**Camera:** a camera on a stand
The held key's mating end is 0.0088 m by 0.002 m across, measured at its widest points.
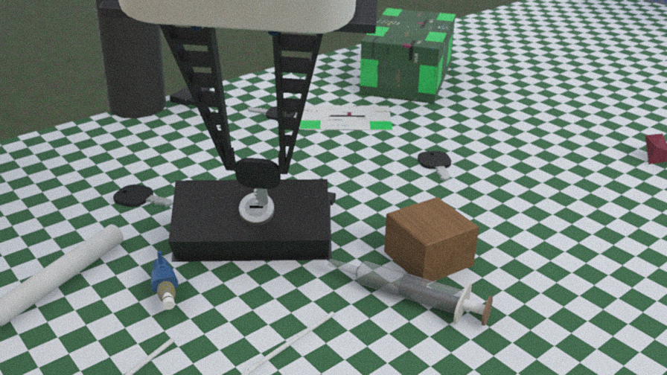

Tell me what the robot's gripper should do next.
Swing the held key's tail end 2.6° toward the viewer, pivoting on its tip. Turn it 5.3° anticlockwise, as seen from its tail end. Shift the held key 3.4 mm to the left and 3.5 mm away from the viewer. Then slide it straight in.
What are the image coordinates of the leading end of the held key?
[261, 204]
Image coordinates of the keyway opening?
[256, 206]
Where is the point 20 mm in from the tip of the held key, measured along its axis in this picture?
[259, 186]
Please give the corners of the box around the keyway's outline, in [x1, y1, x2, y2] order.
[249, 205, 263, 208]
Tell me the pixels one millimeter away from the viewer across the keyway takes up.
1.3
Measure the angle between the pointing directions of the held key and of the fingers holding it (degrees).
1.9
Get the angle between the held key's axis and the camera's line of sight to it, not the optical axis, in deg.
33.7
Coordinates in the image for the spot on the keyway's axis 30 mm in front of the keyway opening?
[252, 182]
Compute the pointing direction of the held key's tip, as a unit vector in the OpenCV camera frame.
[-0.03, 0.57, 0.82]
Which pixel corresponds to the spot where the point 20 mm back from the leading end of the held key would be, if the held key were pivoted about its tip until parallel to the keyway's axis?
[259, 188]
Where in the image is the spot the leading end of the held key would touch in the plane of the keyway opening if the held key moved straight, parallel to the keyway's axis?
[262, 210]
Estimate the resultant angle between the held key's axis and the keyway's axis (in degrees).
2.7
